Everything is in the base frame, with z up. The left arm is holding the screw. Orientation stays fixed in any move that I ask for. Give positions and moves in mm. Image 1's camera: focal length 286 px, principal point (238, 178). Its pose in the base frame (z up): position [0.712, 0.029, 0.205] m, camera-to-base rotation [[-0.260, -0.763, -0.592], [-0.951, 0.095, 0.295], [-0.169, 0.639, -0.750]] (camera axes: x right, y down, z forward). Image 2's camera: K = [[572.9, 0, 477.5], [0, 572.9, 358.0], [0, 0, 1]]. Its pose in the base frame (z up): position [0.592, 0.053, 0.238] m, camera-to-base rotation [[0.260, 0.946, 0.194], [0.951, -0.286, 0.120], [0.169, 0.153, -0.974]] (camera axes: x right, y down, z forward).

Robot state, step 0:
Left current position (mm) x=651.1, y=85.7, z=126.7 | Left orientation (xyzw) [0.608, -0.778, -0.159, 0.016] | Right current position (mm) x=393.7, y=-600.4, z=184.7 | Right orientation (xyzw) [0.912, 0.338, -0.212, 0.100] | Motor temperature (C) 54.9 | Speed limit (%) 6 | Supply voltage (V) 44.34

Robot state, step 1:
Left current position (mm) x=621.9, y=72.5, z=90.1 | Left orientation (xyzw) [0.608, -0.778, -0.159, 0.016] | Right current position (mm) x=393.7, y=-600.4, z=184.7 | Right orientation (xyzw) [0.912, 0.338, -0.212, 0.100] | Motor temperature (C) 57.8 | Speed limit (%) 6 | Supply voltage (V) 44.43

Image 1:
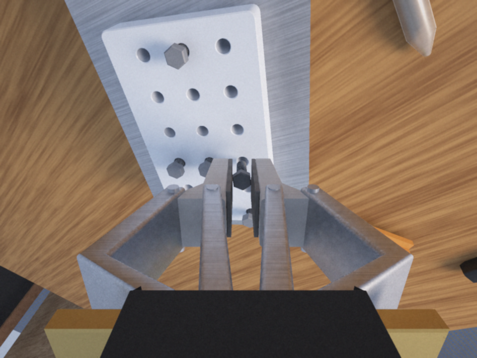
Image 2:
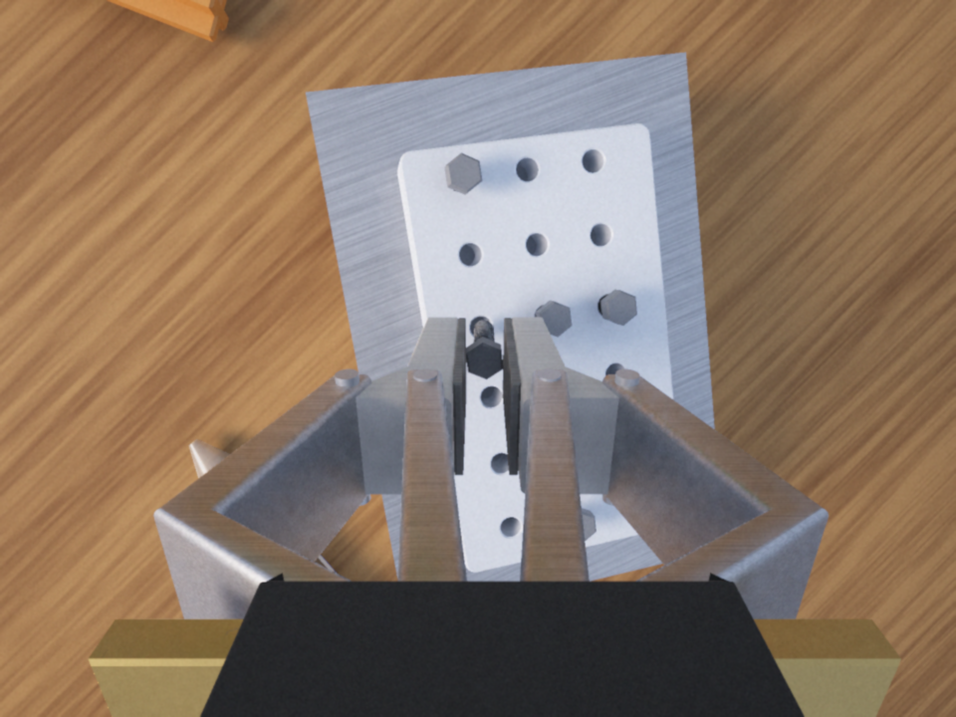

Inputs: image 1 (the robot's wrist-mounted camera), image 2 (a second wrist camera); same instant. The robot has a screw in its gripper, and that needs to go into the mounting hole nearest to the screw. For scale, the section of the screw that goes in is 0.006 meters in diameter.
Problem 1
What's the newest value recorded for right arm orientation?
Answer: [0.912, 0.338, -0.212, 0.100]
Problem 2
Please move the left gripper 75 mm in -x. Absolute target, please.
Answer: x=546.9, y=72.5, z=90.1
